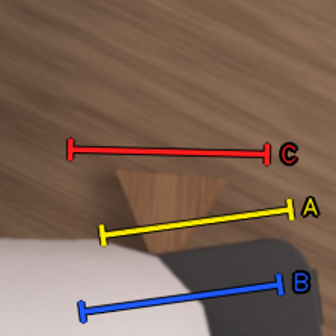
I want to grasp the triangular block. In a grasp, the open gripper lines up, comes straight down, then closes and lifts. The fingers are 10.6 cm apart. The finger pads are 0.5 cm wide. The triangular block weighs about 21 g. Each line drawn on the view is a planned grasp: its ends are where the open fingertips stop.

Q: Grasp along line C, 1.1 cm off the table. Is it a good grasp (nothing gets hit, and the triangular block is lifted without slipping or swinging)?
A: No.
